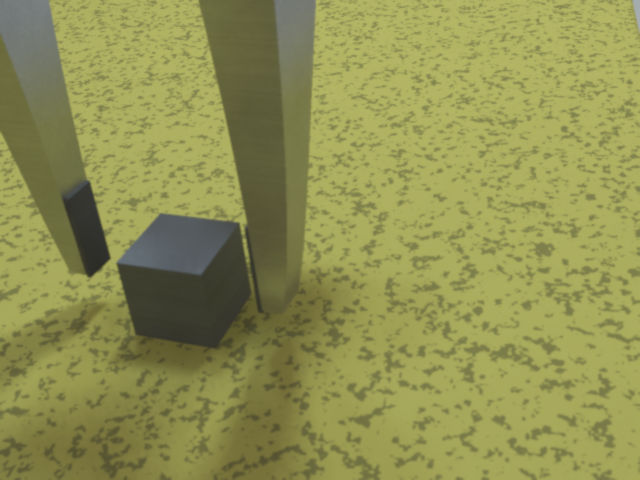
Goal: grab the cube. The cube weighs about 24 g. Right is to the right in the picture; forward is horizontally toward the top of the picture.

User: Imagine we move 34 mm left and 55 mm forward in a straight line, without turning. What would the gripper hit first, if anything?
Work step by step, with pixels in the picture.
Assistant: Path of the gripper's tip: (180, 284) to (113, 204)
Height above the table: 15 mm to 15 mm
After 21 mm, a finger hits the cube at (222, 243).
Answer: The cube
